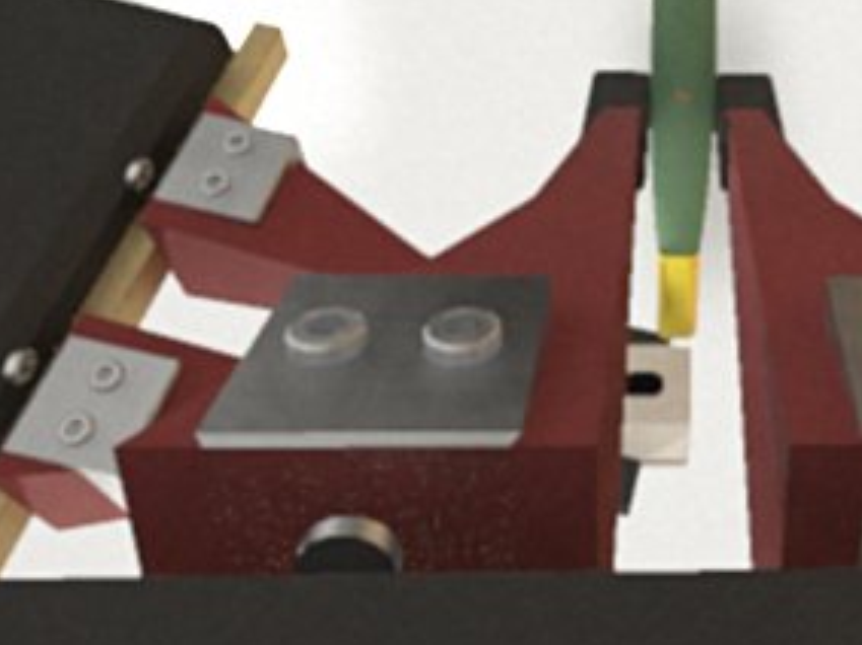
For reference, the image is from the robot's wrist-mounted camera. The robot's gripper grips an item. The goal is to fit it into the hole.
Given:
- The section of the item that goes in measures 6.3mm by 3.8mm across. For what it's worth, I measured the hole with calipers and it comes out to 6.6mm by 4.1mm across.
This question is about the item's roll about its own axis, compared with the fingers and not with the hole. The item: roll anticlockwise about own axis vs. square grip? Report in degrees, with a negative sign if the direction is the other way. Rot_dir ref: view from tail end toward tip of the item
0
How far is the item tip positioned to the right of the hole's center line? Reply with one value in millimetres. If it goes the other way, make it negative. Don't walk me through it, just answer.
5
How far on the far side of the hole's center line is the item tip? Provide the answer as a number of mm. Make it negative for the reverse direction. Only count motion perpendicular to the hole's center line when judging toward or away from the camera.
9
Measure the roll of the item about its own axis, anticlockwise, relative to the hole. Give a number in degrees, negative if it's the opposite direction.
0
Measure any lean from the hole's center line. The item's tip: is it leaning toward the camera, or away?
toward
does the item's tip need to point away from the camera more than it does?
yes
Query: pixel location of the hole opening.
(642, 384)
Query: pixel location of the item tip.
(676, 330)
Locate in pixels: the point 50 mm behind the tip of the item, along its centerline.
(683, 83)
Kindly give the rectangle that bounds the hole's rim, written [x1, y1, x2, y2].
[621, 371, 664, 397]
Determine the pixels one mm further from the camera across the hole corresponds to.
6.3
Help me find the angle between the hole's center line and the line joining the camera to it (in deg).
21°
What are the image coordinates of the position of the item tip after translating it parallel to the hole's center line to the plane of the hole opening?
(676, 331)
